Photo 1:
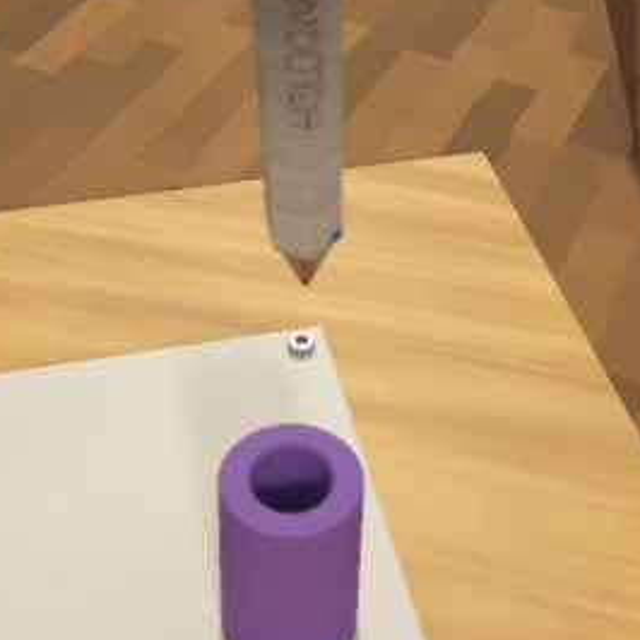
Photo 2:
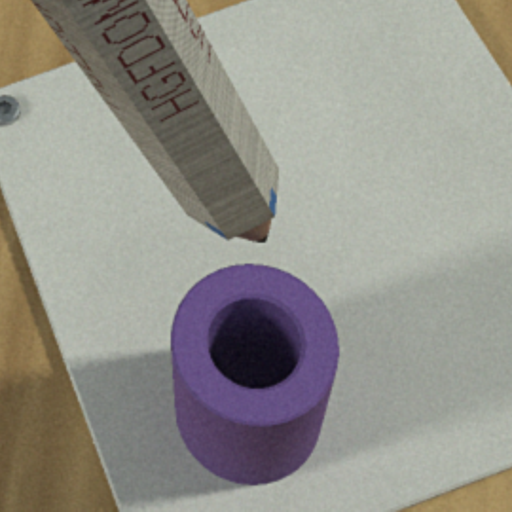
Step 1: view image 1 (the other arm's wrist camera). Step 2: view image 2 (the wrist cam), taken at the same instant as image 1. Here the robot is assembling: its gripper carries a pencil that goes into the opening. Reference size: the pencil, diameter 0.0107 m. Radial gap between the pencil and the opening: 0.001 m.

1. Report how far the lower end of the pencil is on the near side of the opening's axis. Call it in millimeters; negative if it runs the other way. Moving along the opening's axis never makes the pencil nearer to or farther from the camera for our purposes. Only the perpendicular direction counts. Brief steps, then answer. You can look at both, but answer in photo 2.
Photo 2: bottom at [262, 238], opening at [254, 341]
Photo 1: bottom at [305, 282], opening at [291, 477]
Let g be the gap along the axis, d the offset away from photo 2's camera, and s the offset to the right in photo 2
s ≈ -0.1 mm
In photo 2 it looks 11.1 mm out along the axis: 0.32 g + 0.95 d = 11.1
In photo 1 it looks 25.7 mm out along the axis: 0.65 g + 0.22 d + 0.73 s = 25.7
Solving: g = 40.3 mm, d = -1.9 mm
Final answer: 1.9
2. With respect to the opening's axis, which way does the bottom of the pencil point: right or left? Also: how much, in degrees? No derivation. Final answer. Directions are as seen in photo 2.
right, 15°
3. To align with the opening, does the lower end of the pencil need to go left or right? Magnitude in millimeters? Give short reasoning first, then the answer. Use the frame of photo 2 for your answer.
Bottom at [262, 238], opening at [254, 341]
Gap along the axis ≈ 40.1 mm
Pushed straight in, it lands at [252, 353]
Its miss has a component of 1.0 px left
Scale that way ≈ 7.53 px/mm
Offset = 1.0 / 7.53 = 0.1 mm
Final answer: right, 0.1 mm
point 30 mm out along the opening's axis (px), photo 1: [293, 333]
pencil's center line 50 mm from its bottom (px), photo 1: [297, 36]
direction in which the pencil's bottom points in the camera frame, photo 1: [0.01, 0.69, 0.73]
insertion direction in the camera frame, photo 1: [-0.02, 0.85, 0.52]
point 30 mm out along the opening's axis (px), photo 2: [261, 258]
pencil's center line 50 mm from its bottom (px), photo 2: [120, 15]
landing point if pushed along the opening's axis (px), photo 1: [301, 480]
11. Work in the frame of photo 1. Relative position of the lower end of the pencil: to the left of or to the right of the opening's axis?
right
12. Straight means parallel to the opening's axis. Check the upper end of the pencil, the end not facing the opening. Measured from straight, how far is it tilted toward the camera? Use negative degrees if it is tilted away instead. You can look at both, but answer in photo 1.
15°
